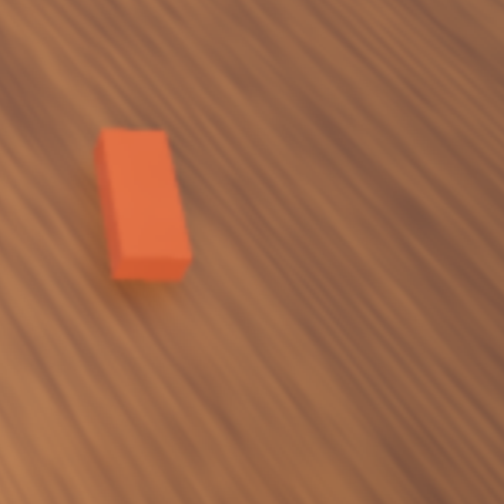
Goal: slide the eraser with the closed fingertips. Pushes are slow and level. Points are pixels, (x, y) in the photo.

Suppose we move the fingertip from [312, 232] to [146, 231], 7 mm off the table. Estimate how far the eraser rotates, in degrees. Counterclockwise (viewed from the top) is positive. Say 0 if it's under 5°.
-37
